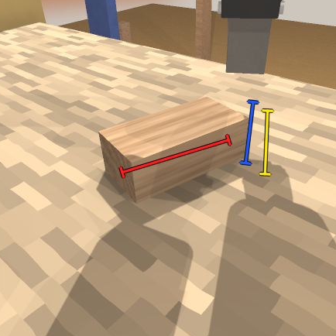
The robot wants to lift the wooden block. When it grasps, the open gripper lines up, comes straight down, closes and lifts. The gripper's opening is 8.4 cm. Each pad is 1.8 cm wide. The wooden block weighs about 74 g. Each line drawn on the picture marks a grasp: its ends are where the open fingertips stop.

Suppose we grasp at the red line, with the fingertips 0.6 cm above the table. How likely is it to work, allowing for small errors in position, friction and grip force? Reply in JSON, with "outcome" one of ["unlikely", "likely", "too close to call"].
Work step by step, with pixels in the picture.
Open fingertips: (122, 172) and (228, 140)
Way in: a finger hits the wooden block at (224, 105).
Answer: {"outcome": "unlikely"}
